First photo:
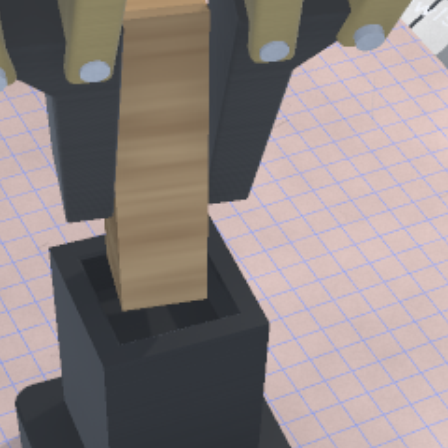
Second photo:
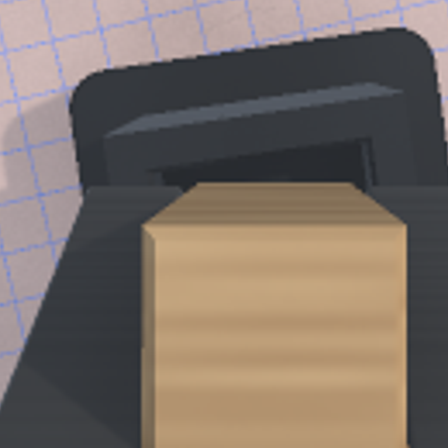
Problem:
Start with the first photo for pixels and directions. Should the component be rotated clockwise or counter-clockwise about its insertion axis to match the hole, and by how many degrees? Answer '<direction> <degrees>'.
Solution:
counter-clockwise 8
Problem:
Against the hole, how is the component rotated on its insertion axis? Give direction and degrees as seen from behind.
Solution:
Clockwise 8°
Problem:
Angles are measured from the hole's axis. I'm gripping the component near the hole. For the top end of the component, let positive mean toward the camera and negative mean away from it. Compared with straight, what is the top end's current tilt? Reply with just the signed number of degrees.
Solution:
-3
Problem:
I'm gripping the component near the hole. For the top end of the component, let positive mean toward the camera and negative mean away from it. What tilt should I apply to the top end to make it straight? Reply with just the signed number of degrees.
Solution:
3
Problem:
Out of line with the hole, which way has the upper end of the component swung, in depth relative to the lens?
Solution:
Away from the lens
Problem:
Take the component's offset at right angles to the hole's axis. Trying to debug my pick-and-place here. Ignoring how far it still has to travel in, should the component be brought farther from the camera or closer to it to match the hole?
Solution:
Closer
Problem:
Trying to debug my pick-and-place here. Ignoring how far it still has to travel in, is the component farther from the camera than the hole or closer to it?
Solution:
Farther
